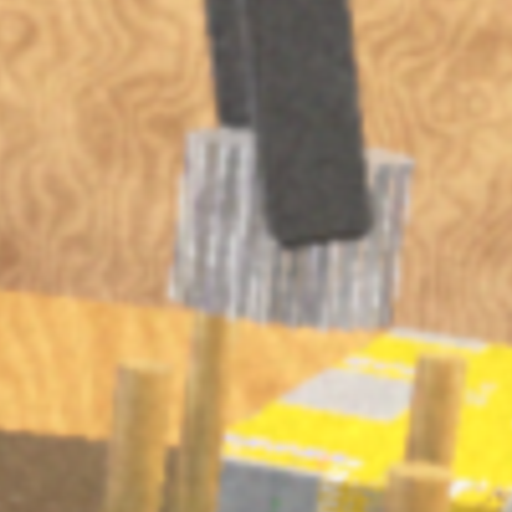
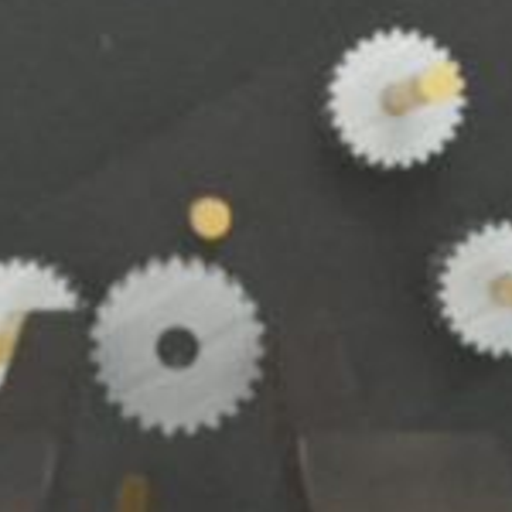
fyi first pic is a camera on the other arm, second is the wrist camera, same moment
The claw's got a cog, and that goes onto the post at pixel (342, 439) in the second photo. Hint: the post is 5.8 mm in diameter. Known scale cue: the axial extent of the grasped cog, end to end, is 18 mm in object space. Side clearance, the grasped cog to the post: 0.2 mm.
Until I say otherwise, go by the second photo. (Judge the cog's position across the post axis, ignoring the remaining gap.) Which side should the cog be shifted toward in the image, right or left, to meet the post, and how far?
Right, 26.1 mm

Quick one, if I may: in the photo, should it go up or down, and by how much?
Down, 17.1 mm
